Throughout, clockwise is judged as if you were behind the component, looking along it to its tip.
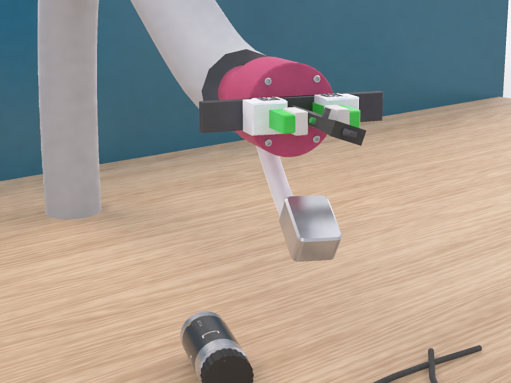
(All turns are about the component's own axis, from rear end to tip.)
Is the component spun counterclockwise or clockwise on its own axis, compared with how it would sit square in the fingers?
counterclockwise
